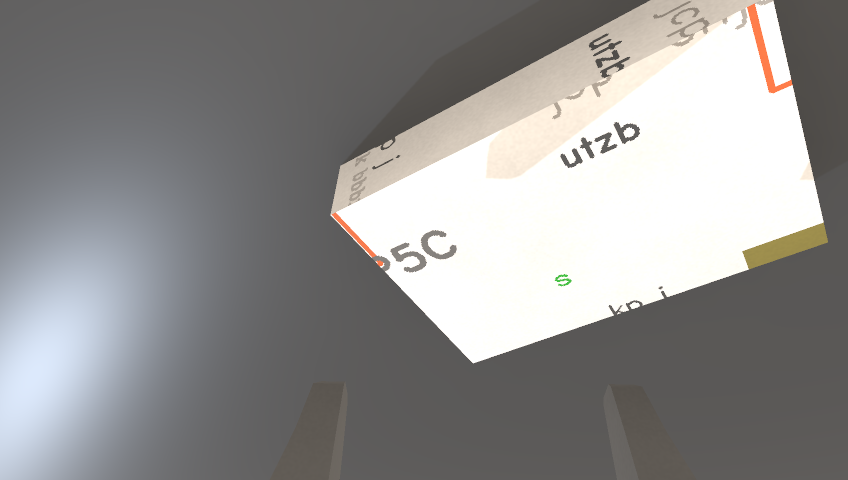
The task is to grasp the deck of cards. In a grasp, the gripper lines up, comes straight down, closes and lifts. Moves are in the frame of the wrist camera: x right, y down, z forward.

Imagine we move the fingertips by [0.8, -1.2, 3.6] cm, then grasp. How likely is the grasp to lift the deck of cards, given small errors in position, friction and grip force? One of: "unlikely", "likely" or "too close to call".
unlikely

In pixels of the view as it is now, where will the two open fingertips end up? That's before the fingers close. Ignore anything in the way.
[395, 310] and [596, 312]

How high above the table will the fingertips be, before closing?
0.8 cm
